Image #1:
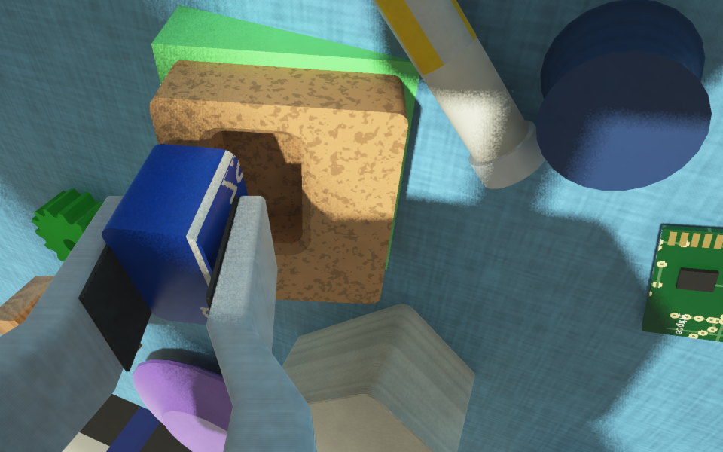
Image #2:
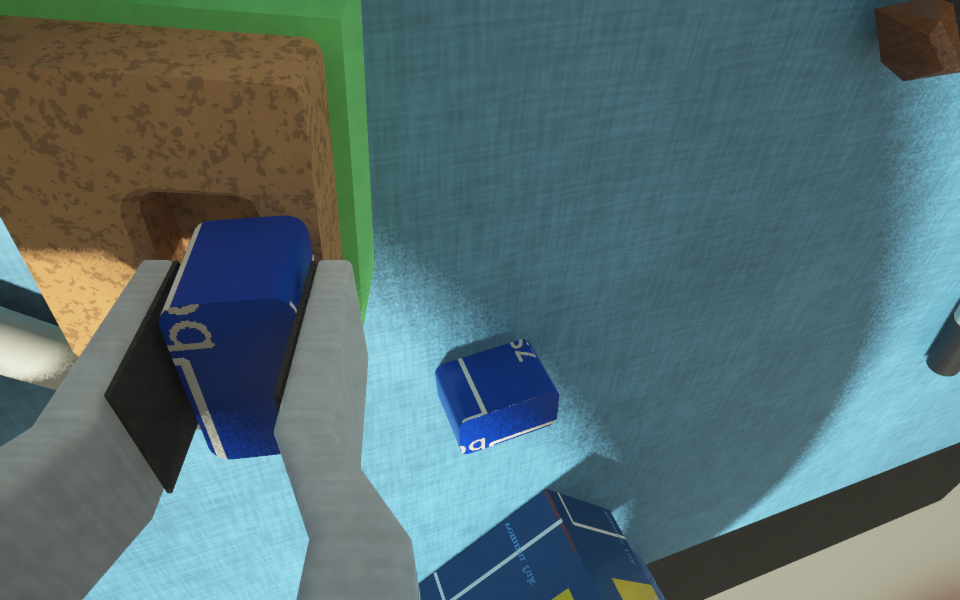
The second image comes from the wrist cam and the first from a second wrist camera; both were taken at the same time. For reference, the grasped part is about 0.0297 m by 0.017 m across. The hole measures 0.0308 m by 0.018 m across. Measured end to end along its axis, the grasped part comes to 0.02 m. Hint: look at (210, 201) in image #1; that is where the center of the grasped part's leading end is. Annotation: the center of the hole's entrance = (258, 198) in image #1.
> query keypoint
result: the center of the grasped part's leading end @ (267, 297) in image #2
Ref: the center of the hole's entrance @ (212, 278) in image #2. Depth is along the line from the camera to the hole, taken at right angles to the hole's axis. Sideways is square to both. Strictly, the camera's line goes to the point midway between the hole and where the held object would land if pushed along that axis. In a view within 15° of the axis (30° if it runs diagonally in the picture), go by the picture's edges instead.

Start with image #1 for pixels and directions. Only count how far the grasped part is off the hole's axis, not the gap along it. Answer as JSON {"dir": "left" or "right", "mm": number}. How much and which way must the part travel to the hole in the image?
{"dir": "right", "mm": 9.2}
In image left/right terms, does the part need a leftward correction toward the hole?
No
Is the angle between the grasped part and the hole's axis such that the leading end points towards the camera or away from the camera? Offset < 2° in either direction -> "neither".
towards
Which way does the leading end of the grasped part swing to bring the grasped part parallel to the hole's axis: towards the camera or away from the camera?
away
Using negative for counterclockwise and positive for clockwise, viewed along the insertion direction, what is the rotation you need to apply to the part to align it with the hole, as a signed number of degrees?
+4.2°
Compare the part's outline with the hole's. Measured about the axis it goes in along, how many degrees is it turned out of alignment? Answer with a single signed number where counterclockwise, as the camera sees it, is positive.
+4.2 degrees
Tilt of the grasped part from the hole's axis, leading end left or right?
right
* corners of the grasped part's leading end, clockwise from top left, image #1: (147, 142), (236, 150), (262, 248), (191, 241)
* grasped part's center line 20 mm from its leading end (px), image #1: (174, 281)
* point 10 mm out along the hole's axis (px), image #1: (251, 231)
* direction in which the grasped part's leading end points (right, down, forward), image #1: [0.13, -0.76, 0.64]
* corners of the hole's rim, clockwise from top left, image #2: (128, 198), (252, 205), (281, 344), (179, 339)
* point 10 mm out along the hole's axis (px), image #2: (193, 322)
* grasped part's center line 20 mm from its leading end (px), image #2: (250, 384)
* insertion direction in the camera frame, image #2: [0.00, -0.69, 0.72]
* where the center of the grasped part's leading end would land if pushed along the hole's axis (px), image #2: (271, 286)
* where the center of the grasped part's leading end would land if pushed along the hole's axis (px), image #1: (213, 193)
